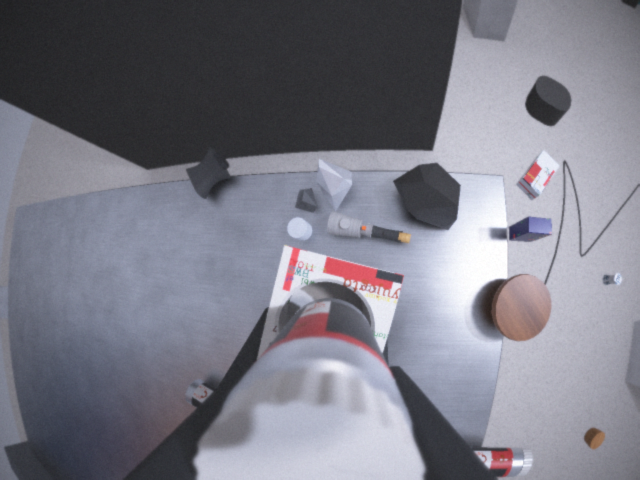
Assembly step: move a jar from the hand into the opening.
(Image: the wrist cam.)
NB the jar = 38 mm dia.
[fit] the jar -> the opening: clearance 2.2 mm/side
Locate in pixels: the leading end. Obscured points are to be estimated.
(328, 338)
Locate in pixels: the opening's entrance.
(324, 328)
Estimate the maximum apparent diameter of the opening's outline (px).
94
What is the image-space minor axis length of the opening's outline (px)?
89
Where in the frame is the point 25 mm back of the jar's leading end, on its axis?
(326, 357)
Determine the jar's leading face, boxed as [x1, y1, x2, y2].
[291, 302, 366, 373]
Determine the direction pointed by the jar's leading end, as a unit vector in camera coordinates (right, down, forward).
[0.06, 0.06, 1.00]
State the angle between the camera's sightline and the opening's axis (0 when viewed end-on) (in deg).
14
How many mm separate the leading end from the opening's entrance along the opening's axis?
Unclear from nearly end-on: roughly 0 to 4 mm. A side view would settle it.
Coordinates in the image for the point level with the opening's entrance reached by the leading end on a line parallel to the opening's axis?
(328, 338)
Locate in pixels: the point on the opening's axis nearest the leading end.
(324, 329)
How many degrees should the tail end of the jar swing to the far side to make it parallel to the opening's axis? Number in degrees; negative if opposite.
0
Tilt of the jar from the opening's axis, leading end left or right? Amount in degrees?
2 degrees right
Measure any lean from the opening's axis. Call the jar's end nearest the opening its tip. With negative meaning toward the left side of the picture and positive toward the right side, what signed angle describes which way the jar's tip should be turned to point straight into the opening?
-2°
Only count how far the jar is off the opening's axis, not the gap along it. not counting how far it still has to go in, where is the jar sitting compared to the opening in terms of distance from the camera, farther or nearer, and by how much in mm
farther, 4.5 mm
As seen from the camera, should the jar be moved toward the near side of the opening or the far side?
near
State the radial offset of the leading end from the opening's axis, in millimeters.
4.9
